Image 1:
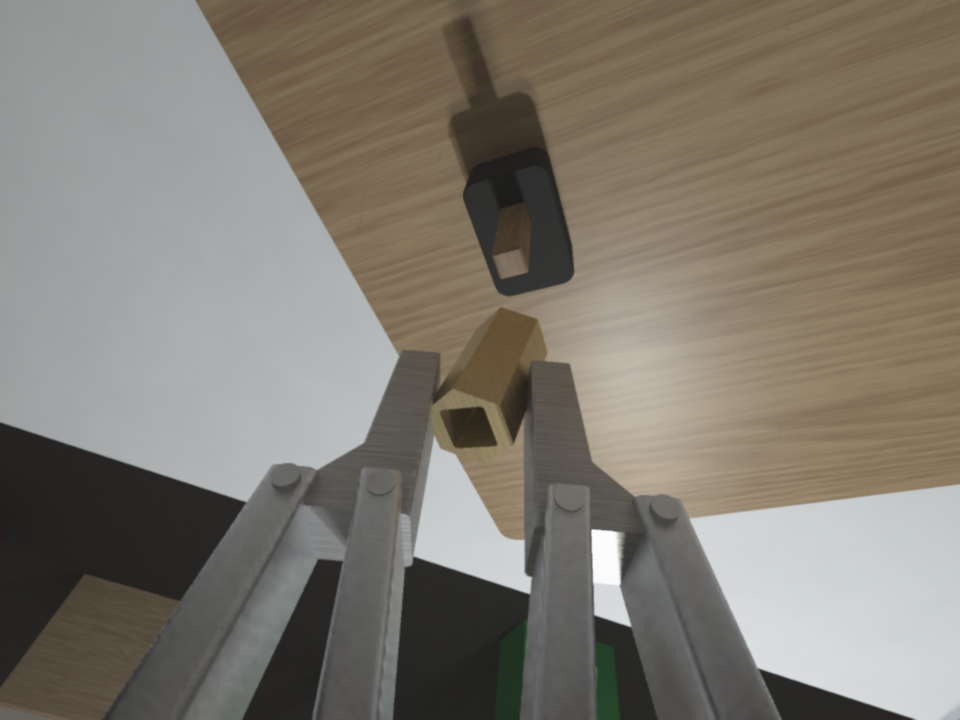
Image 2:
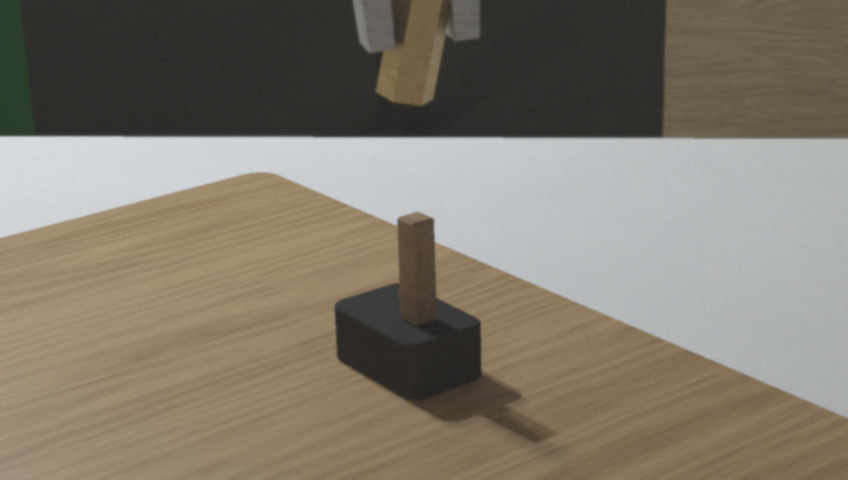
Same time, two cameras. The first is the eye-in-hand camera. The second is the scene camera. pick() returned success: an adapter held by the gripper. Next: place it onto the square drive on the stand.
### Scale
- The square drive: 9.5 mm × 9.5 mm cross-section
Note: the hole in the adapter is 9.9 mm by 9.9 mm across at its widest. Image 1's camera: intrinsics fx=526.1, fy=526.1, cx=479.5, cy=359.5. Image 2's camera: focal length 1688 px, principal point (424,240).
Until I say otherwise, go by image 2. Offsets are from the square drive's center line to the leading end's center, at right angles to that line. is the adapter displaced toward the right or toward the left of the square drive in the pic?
toward the left
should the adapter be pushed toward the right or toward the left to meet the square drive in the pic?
toward the right
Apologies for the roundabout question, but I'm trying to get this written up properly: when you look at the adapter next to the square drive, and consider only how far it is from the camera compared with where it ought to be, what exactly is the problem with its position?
It's too close to the camera
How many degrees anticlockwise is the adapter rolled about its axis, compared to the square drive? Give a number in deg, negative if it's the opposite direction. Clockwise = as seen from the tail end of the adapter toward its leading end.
1
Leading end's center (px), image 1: (512,339)
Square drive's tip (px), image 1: (510,263)
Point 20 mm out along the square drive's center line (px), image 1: (506,296)
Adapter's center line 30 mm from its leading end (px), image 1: (476,411)
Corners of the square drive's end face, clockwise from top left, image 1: (494,255), (518,249), (525,271), (501,277)
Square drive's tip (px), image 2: (415,217)
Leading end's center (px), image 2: (404,96)
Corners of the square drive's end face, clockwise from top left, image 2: (398,216), (418,211), (432,217), (413,223)
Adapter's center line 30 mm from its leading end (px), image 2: (420,8)
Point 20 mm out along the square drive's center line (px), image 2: (413,161)
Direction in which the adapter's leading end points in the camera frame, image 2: [-0.18, 0.91, 0.37]
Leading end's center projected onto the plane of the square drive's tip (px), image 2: (408,219)
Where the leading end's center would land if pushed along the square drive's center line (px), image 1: (519,260)
